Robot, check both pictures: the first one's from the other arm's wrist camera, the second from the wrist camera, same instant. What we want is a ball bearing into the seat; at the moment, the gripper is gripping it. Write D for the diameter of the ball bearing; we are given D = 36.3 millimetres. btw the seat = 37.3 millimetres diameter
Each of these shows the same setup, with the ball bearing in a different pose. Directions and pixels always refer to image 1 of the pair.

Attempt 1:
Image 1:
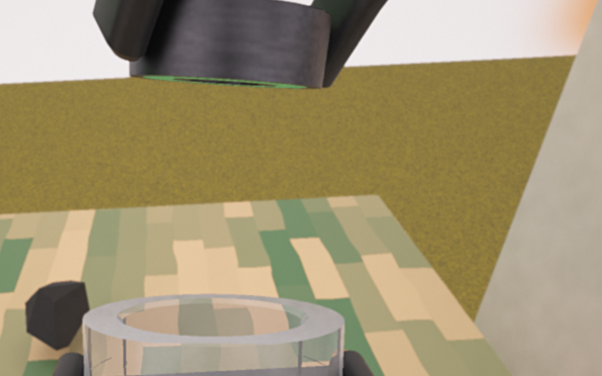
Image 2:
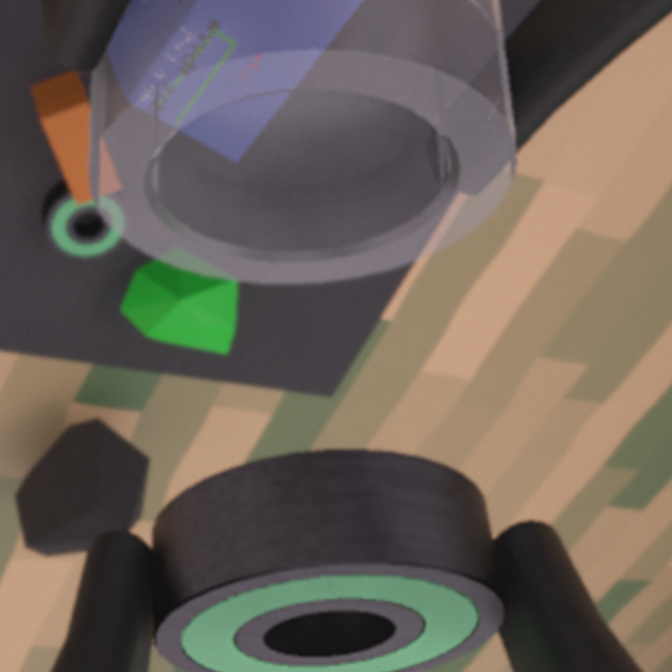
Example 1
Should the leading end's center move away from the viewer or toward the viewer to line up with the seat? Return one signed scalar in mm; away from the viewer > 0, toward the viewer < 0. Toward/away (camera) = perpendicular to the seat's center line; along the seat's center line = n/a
+3.2

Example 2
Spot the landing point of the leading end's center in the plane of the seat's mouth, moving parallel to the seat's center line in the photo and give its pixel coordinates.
(222, 317)

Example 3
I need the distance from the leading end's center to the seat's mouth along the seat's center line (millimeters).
45.4

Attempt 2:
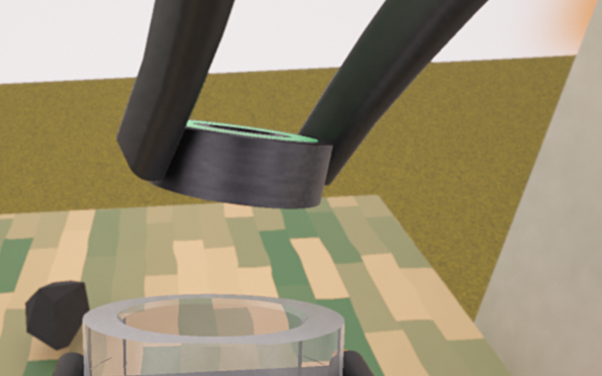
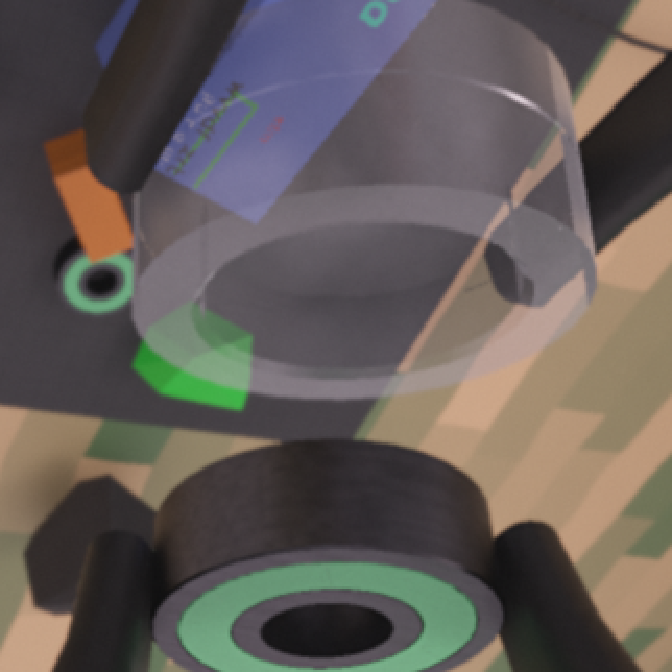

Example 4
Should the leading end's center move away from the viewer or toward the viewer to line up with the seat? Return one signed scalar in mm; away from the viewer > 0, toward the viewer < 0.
-4.1

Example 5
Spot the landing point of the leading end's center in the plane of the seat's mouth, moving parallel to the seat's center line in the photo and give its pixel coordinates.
(231, 310)

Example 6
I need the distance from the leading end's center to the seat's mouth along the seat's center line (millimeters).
25.9
